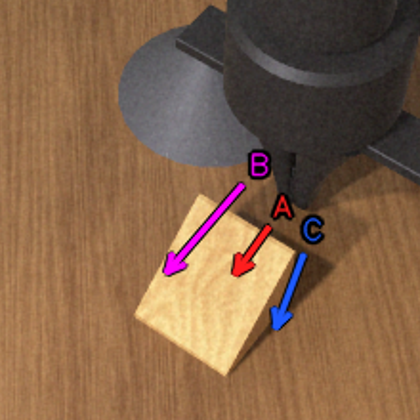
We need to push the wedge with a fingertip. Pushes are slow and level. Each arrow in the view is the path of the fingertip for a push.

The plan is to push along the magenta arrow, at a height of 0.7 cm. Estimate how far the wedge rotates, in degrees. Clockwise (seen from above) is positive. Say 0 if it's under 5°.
-53
